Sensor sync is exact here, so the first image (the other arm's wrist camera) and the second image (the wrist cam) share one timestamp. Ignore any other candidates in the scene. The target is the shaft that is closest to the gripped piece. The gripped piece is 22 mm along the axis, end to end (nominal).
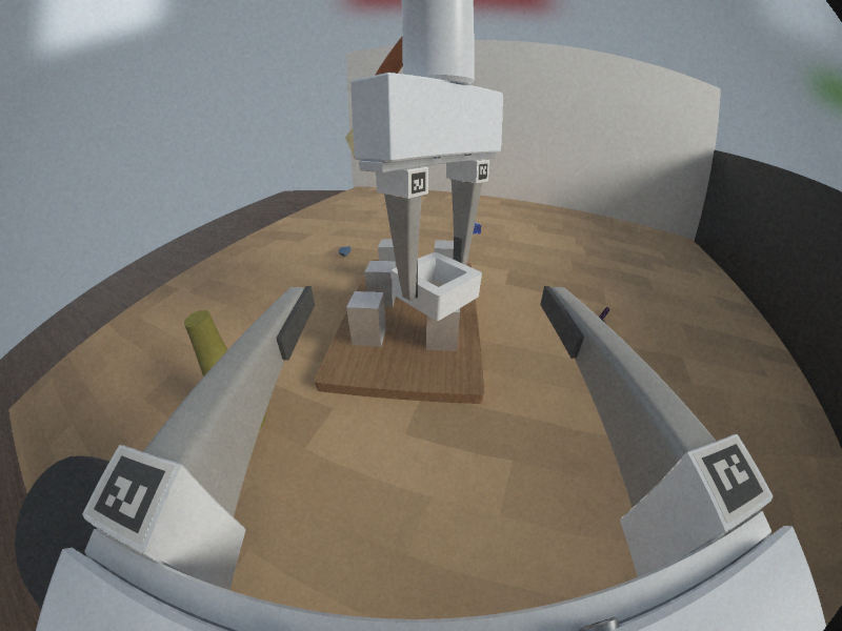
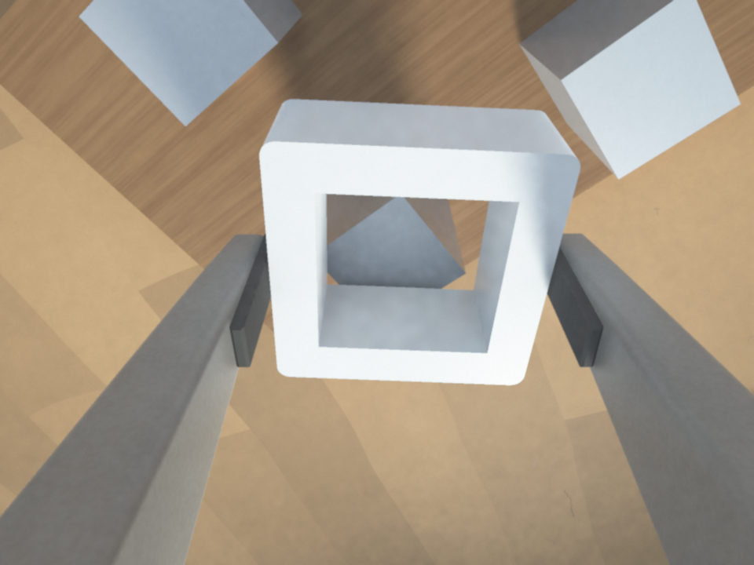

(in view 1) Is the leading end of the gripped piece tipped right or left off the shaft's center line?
Left
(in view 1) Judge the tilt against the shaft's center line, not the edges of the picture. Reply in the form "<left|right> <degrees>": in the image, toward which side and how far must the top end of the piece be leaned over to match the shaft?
left 2
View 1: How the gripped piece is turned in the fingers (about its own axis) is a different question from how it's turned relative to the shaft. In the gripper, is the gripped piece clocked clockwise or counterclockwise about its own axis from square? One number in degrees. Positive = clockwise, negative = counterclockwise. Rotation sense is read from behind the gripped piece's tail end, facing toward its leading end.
3
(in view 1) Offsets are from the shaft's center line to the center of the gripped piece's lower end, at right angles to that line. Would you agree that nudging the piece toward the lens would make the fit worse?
No
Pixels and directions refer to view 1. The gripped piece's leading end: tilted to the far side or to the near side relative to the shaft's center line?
Far side
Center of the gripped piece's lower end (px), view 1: (435,294)
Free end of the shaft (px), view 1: (443,302)
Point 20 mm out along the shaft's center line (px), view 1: (444,280)
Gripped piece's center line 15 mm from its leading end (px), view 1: (436,278)
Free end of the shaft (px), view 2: (389,265)
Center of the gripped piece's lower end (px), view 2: (405,223)
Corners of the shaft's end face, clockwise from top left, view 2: (311,256), (400,193), (466,273), (379,326)
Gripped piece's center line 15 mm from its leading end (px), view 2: (408,261)
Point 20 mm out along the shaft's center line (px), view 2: (390,317)
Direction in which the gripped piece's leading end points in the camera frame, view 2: [0.01, -0.58, 0.82]
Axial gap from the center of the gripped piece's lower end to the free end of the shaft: 1.3 mm
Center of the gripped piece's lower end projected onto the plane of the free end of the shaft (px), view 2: (405,220)
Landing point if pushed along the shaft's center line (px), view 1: (435,296)
